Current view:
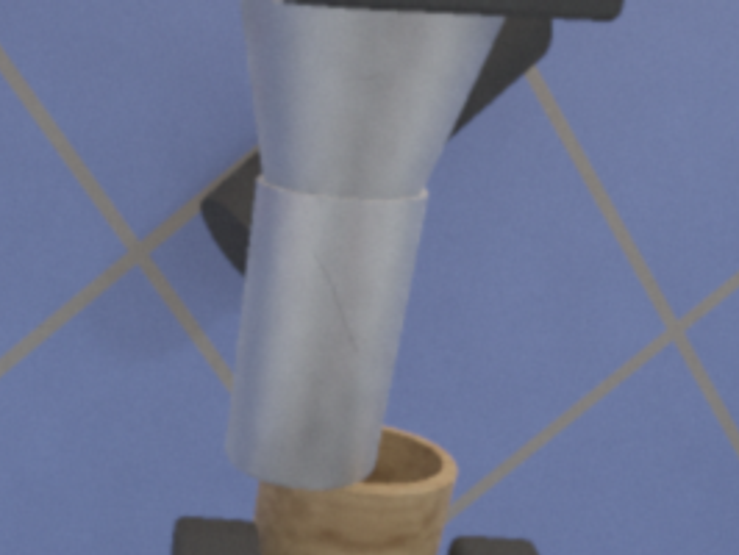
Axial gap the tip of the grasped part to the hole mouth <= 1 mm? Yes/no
Yes
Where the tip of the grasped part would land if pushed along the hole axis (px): (297, 462)
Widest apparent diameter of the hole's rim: 166 px
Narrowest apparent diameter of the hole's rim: 57 px
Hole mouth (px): (359, 452)
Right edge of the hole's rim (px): (443, 463)

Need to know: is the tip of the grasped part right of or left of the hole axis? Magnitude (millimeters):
Left, 6 mm
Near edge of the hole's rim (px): (356, 482)
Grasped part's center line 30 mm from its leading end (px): (353, 116)
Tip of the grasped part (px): (298, 461)

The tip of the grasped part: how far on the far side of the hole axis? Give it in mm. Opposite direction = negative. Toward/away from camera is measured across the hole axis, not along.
-5

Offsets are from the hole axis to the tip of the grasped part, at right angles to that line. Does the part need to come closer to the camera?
No.
